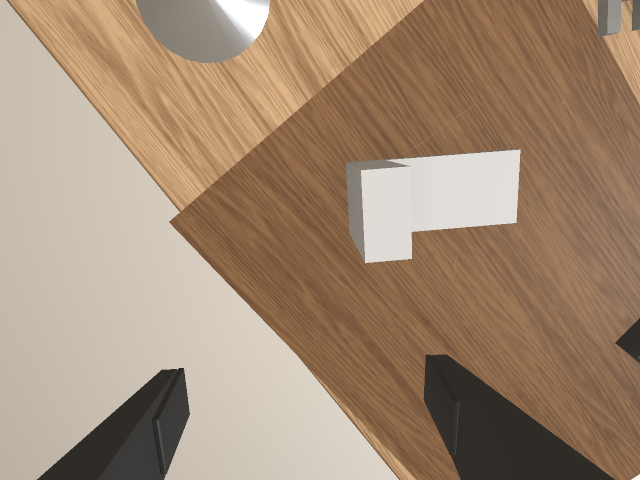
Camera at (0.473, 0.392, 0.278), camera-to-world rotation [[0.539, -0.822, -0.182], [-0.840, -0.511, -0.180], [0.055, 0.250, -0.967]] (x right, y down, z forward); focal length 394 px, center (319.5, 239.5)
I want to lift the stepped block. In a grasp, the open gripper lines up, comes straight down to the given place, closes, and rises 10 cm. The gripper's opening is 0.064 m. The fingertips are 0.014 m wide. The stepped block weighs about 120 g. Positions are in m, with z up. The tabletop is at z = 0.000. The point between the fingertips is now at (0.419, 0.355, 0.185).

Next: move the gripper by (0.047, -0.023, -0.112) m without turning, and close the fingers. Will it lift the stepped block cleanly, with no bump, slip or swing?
No

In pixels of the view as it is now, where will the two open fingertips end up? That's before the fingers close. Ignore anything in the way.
(325, 212) and (444, 208)

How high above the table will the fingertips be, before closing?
0.073 m

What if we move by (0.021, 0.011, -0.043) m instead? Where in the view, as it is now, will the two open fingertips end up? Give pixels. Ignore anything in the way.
(218, 258) and (396, 251)

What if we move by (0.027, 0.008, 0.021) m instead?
(187, 335) and (503, 319)

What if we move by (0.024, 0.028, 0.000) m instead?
(128, 265) and (389, 254)
